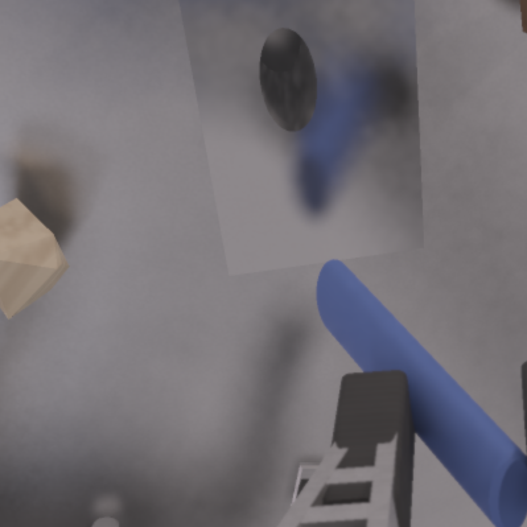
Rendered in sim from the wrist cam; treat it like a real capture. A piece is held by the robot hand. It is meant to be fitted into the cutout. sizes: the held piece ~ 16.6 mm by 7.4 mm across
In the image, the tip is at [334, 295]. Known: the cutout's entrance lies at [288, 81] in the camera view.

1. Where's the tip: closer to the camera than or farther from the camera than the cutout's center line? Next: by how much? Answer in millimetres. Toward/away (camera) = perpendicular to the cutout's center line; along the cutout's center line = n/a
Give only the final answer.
Farther, 31.6 mm
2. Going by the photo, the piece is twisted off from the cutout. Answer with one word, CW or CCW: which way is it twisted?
CCW
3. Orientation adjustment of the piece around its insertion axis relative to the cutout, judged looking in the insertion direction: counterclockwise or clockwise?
clockwise
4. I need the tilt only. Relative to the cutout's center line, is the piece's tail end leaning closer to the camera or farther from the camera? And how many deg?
Farther, 4 degrees
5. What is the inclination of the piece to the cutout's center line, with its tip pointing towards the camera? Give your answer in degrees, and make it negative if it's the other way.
4
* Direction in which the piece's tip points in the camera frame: [-0.57, -0.49, 0.66]
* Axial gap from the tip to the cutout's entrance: 19.1 mm
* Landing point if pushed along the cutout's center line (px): [320, 237]
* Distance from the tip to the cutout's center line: 31.6 mm
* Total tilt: 19 degrees
